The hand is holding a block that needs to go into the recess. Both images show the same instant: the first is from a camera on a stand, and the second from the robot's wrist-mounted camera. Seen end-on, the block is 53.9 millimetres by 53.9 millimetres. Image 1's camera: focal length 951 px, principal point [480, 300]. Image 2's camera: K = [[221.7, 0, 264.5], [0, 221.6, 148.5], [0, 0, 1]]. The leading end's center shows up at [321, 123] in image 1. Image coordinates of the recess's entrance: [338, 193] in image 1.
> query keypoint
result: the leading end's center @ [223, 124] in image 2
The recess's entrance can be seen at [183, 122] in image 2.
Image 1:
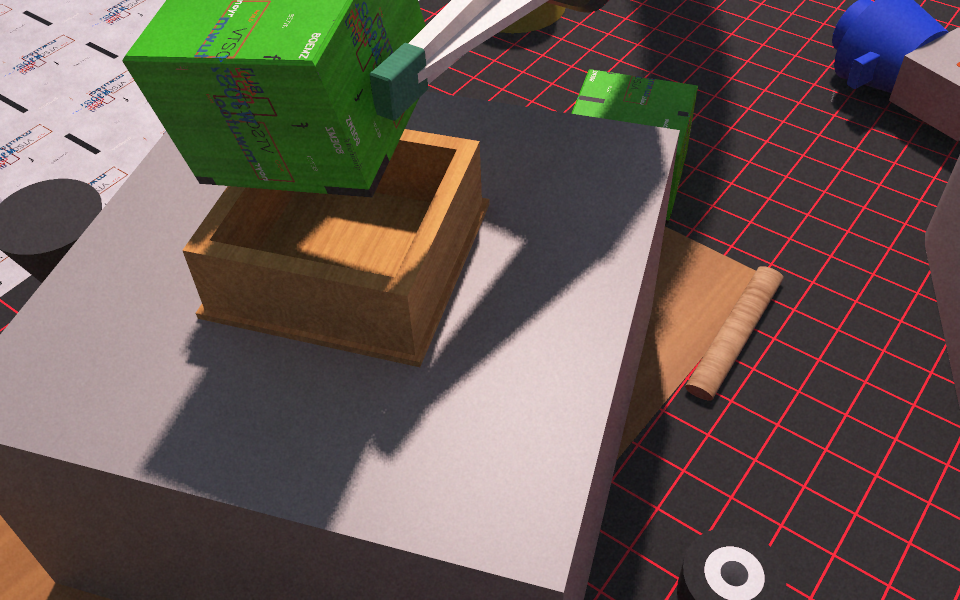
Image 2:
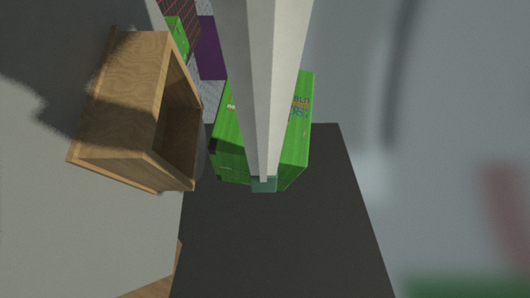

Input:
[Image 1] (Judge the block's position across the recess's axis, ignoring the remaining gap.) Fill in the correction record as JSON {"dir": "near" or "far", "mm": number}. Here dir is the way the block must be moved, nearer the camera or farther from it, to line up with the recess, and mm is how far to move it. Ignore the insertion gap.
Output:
{"dir": "near", "mm": 3}

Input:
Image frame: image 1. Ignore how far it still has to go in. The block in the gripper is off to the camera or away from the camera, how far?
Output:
Away from the camera, 3 mm.

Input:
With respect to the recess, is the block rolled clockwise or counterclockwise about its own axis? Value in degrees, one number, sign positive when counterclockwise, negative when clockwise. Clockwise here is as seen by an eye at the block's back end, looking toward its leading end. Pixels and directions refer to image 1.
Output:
-1

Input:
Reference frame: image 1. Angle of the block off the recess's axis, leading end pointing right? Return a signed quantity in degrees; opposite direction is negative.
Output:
11

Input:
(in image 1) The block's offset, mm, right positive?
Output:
-1 mm

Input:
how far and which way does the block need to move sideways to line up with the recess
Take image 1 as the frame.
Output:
1 mm right

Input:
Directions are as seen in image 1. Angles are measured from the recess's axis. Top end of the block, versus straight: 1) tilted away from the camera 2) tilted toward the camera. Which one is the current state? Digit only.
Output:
2

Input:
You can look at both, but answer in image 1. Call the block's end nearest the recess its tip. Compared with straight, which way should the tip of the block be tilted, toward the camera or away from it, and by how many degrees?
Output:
Toward the camera, 2°

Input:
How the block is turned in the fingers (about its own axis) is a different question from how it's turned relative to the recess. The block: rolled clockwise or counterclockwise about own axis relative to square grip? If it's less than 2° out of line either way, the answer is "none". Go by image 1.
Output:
counterclockwise
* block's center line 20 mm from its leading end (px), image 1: [296, 68]
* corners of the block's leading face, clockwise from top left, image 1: [279, 61], [433, 65], [371, 197], [205, 183]
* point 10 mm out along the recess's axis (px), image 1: [333, 167]
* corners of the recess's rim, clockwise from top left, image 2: [171, 48], [201, 107], [192, 180], [151, 149]
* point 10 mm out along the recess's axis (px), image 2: [199, 122]
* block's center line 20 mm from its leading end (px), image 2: [256, 130]
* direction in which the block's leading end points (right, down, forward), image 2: [-0.98, -0.18, -0.05]
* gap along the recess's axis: 24 mm
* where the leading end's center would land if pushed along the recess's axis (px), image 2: [181, 124]
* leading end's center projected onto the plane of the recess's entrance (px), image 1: [333, 188]
